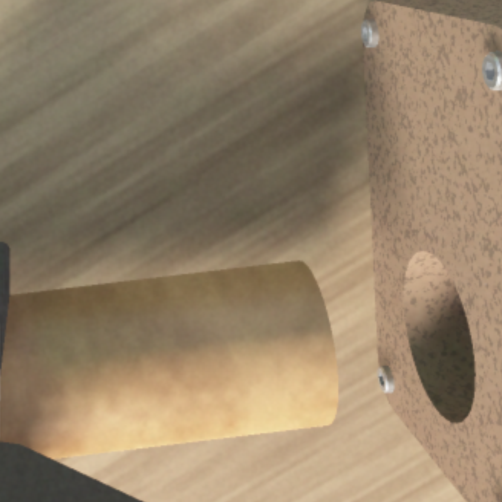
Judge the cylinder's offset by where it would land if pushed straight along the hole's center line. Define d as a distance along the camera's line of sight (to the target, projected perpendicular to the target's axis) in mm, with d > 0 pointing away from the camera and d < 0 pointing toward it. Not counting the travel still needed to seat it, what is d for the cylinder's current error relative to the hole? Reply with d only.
6

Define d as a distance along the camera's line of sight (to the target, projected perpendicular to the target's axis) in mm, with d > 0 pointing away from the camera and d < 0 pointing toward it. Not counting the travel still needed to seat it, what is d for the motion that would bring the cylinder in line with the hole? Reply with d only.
-6

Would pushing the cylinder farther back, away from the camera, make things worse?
Yes

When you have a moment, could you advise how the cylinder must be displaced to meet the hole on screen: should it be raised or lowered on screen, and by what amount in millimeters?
Lowered, 1 mm

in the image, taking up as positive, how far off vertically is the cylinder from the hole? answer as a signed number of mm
+1 mm
